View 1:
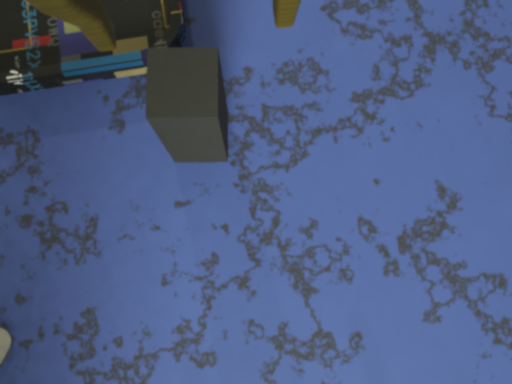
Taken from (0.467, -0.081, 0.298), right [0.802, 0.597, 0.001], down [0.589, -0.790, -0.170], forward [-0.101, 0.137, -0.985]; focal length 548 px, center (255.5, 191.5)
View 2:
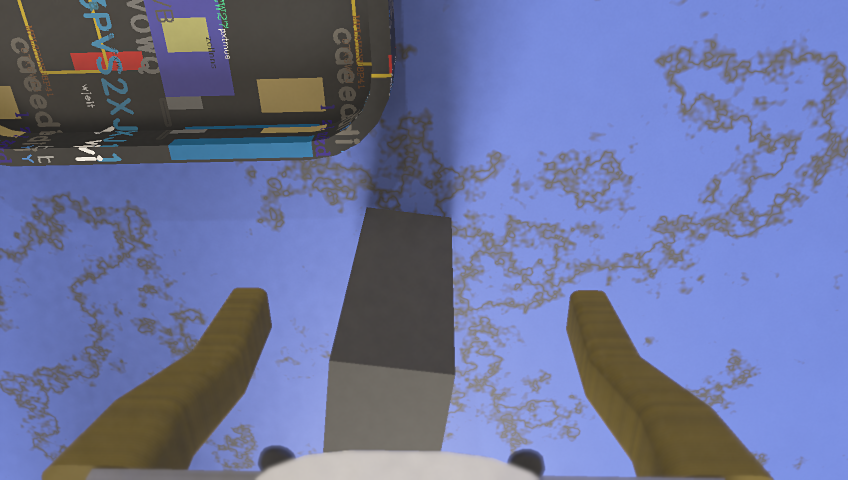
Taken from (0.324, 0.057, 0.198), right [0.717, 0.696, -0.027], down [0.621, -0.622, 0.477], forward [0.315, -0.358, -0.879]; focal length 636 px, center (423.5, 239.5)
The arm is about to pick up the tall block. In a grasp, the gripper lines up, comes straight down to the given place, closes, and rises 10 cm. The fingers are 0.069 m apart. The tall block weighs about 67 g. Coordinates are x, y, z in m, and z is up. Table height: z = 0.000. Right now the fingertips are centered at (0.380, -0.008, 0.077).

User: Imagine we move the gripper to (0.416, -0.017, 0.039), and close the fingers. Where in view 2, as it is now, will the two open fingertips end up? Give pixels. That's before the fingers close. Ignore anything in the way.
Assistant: (372, 326) and (598, 328)

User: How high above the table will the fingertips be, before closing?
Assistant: 0.039 m

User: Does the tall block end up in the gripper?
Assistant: No
